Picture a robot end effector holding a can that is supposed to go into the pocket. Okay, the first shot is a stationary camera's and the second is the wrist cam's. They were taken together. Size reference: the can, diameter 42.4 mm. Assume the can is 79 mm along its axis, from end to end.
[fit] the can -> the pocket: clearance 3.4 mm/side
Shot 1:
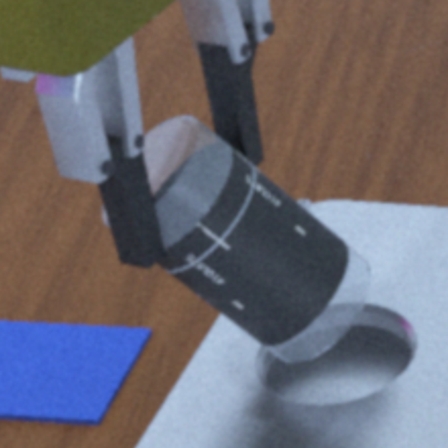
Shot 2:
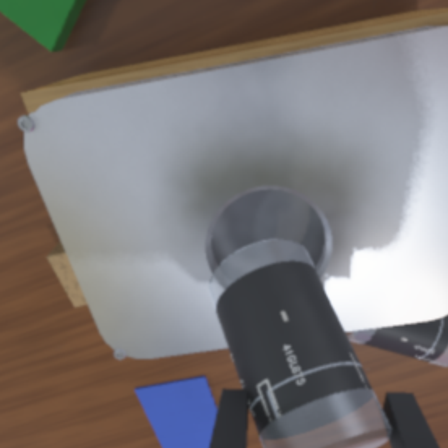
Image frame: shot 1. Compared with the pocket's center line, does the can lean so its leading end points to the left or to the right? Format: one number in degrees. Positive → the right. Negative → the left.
35

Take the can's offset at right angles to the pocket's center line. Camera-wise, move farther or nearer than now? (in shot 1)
Nearer

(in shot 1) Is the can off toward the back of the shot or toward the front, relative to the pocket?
Toward the back

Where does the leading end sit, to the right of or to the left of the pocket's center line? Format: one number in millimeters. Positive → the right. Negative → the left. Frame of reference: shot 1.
0
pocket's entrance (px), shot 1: x=336, y=352
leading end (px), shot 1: x=326, y=311
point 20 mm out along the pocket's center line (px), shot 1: x=326, y=303
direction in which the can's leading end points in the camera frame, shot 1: [0.64, 0.57, 0.52]
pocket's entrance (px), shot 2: x=268, y=250
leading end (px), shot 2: x=257, y=271
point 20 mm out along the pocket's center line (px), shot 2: x=271, y=271
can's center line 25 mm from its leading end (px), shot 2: x=278, y=323
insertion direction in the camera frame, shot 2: [-0.02, -0.57, 0.82]
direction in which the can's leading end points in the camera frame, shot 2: [-0.32, -0.86, 0.40]
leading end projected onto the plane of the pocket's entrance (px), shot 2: x=256, y=258
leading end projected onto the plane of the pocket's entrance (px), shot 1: x=333, y=340

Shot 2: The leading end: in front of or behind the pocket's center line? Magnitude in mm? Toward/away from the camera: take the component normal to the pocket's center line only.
4 mm behind

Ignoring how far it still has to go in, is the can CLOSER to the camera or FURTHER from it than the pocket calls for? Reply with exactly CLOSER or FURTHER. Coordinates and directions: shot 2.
FURTHER

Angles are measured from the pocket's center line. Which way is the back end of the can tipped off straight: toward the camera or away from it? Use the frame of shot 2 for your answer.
The back end is tipped away from the camera.

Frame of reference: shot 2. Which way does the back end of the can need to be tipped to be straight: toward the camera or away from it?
The back end needs to be tipped toward the camera.
